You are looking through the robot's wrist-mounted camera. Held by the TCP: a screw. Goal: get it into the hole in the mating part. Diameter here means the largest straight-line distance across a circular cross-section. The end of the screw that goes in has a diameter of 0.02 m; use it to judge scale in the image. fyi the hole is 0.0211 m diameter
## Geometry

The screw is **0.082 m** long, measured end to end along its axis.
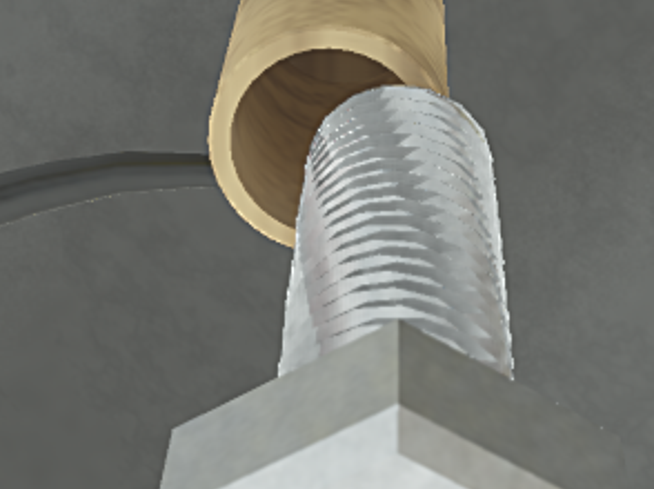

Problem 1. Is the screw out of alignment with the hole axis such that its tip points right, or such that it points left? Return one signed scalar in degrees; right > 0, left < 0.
0
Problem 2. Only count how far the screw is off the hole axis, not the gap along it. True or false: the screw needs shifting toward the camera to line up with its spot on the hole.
True
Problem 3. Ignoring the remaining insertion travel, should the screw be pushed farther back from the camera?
No.
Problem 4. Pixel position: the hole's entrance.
(329, 145)
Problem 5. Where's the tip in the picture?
(398, 170)
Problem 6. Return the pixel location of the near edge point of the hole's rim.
(333, 48)
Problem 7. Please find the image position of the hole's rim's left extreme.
(230, 139)
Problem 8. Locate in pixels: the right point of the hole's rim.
(428, 150)
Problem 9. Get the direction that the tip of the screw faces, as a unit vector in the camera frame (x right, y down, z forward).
[0.01, -0.53, 0.85]
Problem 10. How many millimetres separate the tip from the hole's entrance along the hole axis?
2.1 mm
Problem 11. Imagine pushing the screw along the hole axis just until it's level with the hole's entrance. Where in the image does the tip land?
(398, 162)
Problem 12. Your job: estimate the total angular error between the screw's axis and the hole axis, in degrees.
0
